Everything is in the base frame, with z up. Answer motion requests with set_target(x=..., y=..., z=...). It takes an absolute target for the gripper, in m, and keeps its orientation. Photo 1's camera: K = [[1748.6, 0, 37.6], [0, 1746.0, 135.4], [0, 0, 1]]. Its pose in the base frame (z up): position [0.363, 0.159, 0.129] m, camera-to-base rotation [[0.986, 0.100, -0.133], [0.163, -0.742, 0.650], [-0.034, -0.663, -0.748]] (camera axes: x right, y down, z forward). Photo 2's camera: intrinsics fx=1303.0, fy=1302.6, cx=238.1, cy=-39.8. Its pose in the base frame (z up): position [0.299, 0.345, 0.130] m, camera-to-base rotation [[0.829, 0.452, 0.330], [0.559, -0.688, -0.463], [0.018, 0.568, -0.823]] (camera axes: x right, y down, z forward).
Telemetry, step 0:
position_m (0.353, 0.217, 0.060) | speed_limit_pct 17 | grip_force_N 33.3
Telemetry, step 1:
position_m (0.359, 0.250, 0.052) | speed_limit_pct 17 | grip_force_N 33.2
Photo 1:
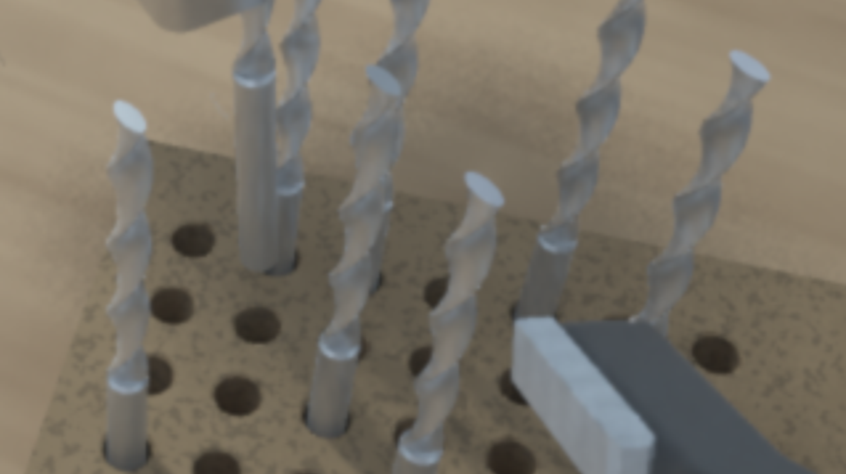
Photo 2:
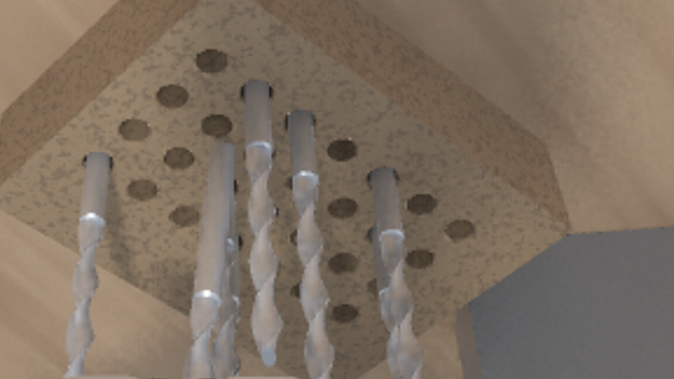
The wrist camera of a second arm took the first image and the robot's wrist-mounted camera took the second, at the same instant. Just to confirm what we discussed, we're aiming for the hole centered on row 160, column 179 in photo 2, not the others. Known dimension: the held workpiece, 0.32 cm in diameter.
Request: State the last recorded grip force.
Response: 33.2 N

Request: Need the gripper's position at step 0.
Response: (0.353, 0.217, 0.060)

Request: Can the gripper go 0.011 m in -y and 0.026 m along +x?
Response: set_target(x=0.385, y=0.239, z=0.052)

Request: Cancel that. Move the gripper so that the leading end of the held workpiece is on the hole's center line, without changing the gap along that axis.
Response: set_target(x=0.358, y=0.240, z=0.052)
